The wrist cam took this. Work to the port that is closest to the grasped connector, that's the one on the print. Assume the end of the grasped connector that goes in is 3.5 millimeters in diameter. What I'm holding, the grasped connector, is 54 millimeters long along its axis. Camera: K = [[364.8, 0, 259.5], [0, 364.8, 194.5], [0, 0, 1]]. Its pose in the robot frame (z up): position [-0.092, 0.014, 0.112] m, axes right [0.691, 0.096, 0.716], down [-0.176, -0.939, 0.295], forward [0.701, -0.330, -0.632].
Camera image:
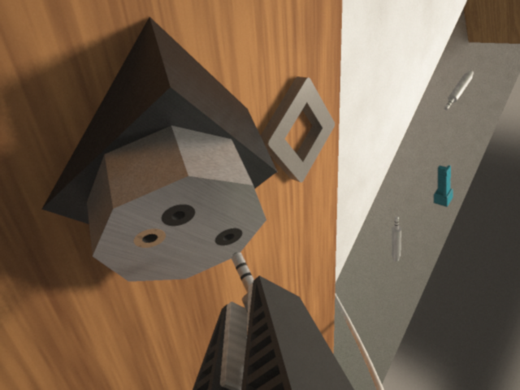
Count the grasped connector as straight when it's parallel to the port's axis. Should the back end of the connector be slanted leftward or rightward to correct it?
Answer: It should be slanted leftward.

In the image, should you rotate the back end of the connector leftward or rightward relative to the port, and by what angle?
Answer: Leftward, 4°

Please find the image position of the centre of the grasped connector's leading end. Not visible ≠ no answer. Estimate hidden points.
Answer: [235, 254]

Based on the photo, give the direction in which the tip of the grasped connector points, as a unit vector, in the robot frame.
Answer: [0.21, 0.48, -0.85]

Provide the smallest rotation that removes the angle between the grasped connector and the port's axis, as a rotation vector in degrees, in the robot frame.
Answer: [0, -4, -3]

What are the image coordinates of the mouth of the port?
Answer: [228, 237]

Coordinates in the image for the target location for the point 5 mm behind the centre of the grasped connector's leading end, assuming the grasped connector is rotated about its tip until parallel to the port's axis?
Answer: [240, 268]

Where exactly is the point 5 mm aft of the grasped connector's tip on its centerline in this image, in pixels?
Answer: [241, 268]

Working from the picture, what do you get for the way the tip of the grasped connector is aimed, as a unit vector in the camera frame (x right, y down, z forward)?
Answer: [-0.42, -0.74, 0.52]

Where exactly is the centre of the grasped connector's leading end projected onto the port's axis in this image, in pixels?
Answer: [235, 254]

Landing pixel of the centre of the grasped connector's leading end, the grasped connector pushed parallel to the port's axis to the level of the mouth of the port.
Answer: [228, 236]
